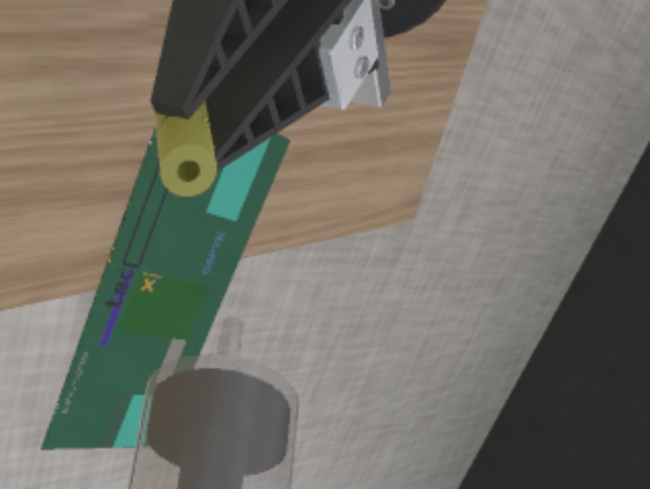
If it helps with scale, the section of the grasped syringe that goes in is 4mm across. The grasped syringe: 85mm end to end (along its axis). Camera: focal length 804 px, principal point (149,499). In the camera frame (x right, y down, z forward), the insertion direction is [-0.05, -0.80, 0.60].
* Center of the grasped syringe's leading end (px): (233,322)
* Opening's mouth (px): (188,171)
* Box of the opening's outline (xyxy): [176, 160, 200, 181]
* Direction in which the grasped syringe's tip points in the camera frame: [0.16, -0.90, 0.42]
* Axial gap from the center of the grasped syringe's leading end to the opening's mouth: 48.8 mm
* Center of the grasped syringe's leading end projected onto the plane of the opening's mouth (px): (204,152)
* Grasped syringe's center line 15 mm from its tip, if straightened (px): (244,392)

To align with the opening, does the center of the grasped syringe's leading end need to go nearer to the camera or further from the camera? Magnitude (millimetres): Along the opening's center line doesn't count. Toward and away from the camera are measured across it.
3.1 mm further

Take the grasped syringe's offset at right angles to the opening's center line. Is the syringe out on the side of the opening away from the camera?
No

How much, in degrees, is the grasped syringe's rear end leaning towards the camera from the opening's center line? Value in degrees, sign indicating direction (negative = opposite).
-9

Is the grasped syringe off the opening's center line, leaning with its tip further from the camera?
No

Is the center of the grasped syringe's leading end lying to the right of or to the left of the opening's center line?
Right

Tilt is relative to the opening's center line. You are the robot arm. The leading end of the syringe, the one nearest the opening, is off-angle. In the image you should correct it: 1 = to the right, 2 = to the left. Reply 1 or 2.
2

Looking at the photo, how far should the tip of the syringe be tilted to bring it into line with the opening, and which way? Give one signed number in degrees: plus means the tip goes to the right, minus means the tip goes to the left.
-14°
